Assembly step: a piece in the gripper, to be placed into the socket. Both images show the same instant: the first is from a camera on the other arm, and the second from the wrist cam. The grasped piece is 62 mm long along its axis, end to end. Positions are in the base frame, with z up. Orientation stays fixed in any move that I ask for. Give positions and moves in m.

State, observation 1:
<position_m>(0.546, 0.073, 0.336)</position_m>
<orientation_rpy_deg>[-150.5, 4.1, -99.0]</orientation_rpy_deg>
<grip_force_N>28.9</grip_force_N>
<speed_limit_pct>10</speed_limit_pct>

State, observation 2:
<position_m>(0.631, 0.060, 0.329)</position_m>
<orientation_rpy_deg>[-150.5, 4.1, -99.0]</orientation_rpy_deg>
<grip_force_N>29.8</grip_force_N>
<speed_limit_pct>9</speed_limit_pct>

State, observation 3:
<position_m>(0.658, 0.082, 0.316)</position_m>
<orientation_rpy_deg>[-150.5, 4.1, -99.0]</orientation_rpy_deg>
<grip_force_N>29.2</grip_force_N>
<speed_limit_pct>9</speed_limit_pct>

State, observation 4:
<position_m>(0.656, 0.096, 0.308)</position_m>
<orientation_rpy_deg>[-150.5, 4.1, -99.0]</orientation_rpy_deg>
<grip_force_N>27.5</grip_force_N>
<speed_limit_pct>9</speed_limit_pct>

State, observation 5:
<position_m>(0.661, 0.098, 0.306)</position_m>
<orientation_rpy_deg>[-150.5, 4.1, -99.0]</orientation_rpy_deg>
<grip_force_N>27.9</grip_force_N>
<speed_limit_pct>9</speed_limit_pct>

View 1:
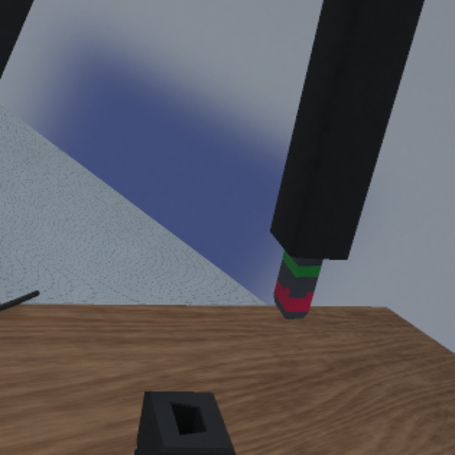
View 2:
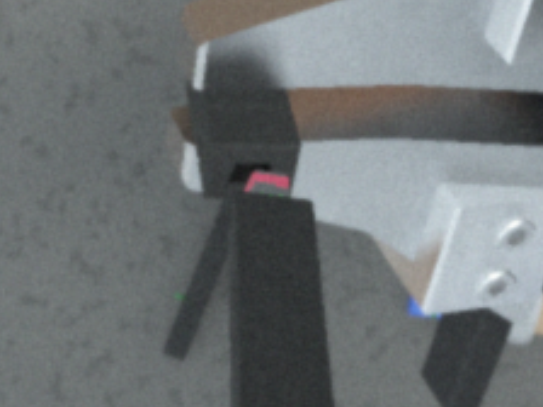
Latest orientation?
[-150.5, 4.1, -99.0]
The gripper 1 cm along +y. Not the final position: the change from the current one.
(0.000, 0.010, 0.000)
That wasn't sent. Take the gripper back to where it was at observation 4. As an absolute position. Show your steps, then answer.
Now at (0.661, 0.098, 0.306)
Move by (-0.005, -0.002, 0.002)
x: 0.661 - 0.005 = 0.656
y: 0.098 - 0.002 = 0.096
z: 0.306 + 0.002 = 0.308
Final answer: (0.656, 0.096, 0.308)
